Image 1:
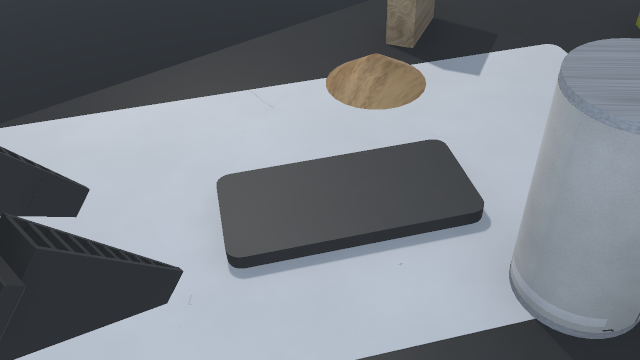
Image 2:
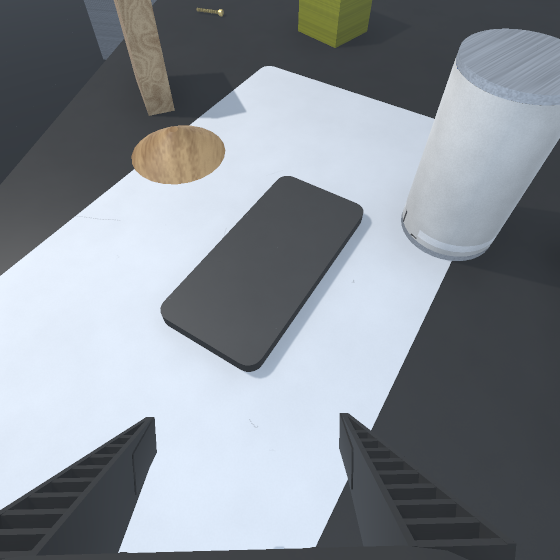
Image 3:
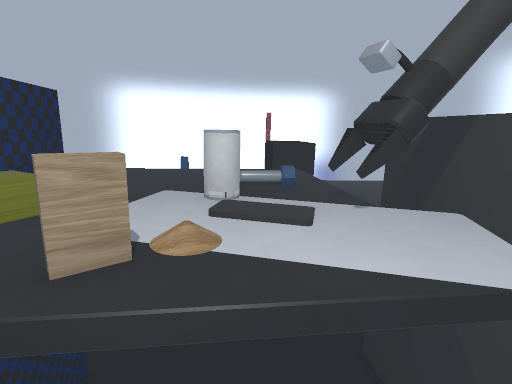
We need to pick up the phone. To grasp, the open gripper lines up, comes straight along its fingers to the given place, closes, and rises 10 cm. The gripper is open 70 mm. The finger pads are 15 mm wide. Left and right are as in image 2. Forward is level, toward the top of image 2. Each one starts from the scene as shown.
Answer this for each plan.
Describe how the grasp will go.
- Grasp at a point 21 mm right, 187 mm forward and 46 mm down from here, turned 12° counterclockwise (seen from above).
The fingers miss it, and close on air.
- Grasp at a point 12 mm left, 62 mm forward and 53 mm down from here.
It slips out of the fingers as they lift.
